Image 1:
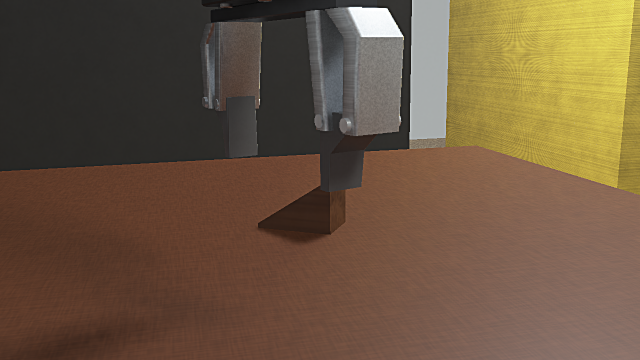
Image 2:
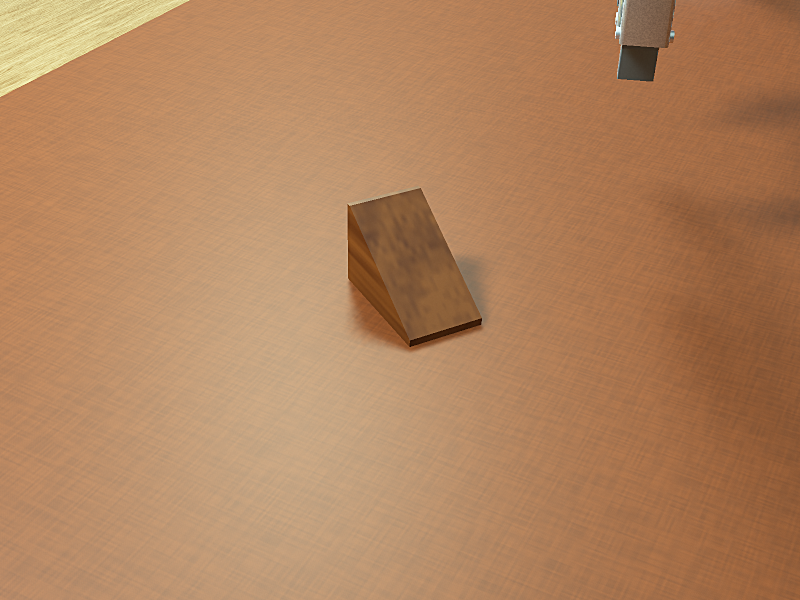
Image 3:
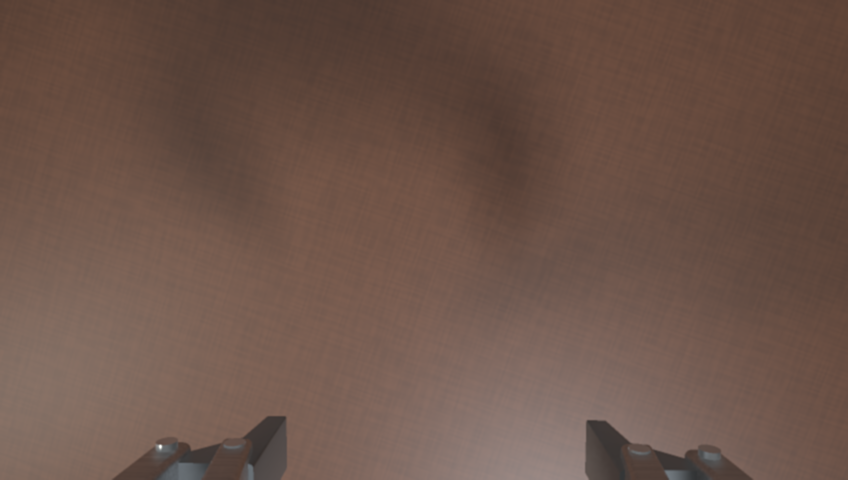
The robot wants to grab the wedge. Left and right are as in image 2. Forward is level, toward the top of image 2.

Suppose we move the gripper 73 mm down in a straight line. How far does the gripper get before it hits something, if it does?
About 66 mm
